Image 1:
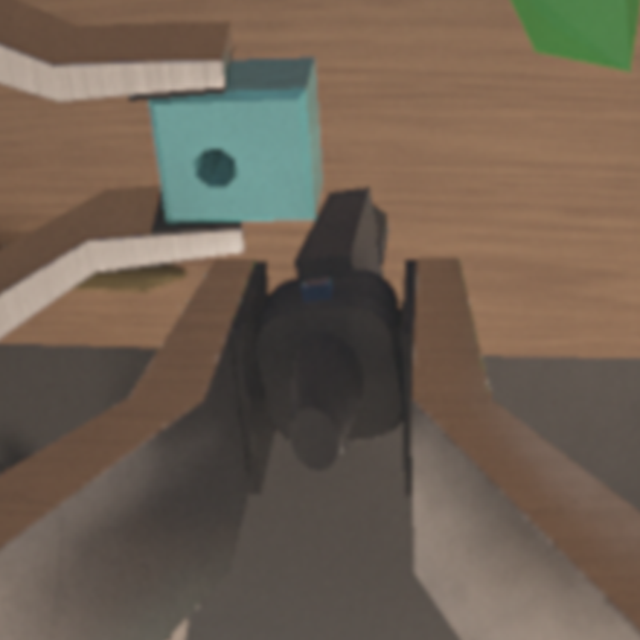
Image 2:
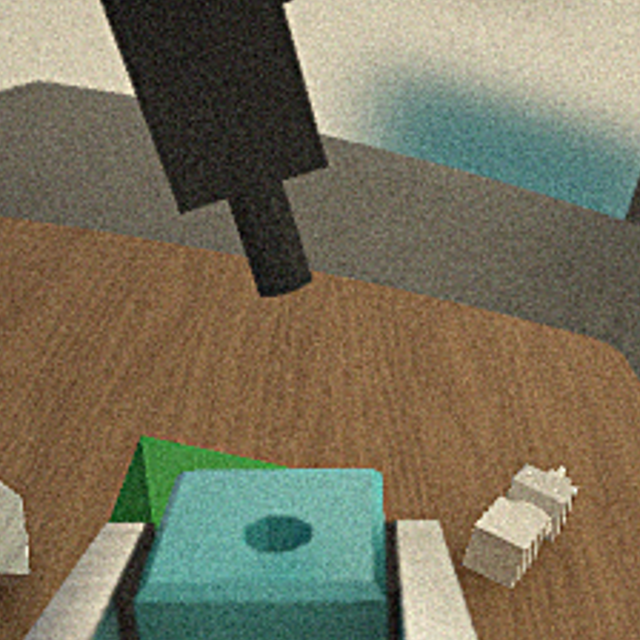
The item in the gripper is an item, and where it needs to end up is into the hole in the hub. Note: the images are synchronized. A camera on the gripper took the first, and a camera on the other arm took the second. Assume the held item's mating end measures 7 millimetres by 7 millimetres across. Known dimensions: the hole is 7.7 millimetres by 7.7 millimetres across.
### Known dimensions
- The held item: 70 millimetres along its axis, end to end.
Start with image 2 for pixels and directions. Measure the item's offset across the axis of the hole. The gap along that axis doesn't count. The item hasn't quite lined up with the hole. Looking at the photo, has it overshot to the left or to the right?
It has overshot to the right.
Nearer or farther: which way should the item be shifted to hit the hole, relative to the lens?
Nearer
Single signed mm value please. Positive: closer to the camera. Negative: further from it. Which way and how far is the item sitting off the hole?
-27.9
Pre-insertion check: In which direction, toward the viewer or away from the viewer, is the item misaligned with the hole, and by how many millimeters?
Away from the viewer, 27.9 mm
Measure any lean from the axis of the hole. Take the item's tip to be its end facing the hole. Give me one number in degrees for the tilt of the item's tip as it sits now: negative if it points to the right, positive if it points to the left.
-15°
